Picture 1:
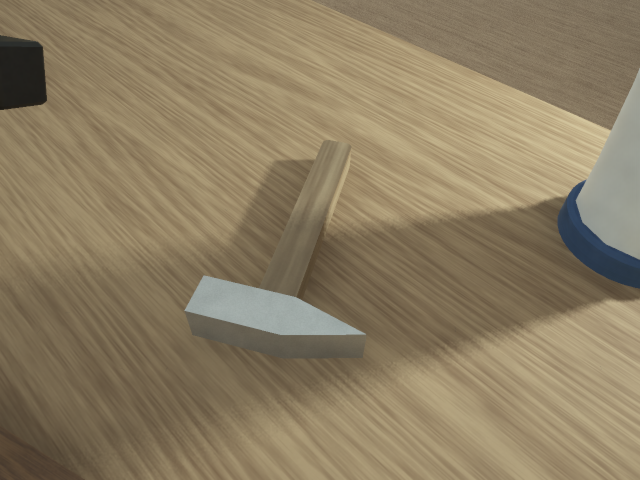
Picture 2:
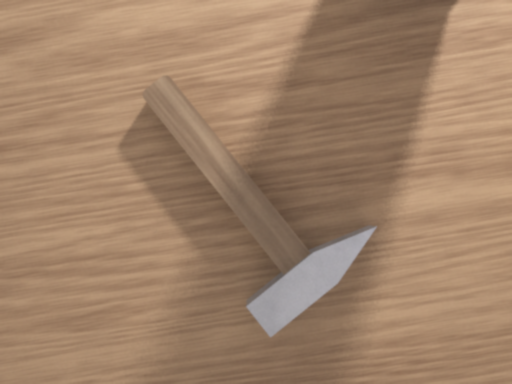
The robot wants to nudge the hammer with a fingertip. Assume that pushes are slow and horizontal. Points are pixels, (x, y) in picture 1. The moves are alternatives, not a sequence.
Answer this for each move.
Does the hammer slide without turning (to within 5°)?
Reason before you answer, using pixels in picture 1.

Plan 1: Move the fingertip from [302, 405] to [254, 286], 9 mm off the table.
Center of mass: [268, 309]
Looking along the push, its line passes 2 mm left of the center of mass.
That leaves almost no lever to turn it.
Answer: Yes

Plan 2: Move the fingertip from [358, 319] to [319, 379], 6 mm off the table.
Center of mass: [268, 309]
Looking along the push, its line passes 45 mm left of the center of mass.
Pushing on the left turns it clockwise.
Answer: No

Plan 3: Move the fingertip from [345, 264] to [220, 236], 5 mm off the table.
Center of mass: [268, 309]
Looking along the push, its line passes 50 mm right of the center of mass.
Pushing on the right turns it counterclockwise.
Answer: No
